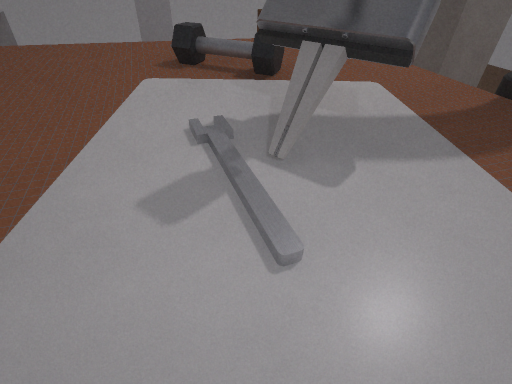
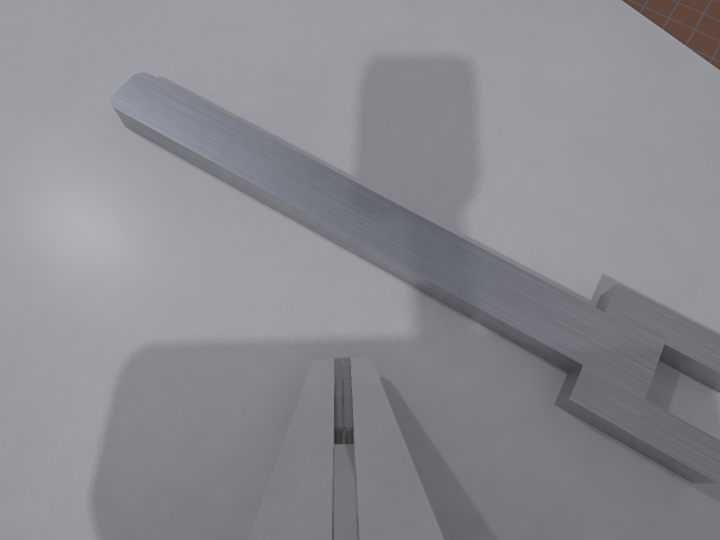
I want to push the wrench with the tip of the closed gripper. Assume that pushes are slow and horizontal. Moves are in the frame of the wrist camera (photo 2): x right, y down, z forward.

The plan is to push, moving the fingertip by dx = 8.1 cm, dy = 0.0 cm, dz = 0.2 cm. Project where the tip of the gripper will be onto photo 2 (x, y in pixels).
(667, 363)

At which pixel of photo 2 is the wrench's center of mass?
(418, 252)

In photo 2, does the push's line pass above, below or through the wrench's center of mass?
Below it

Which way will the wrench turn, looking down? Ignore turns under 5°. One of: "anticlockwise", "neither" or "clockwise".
anticlockwise

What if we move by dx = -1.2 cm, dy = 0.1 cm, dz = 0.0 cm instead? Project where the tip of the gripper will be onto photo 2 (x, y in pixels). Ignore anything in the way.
(294, 368)
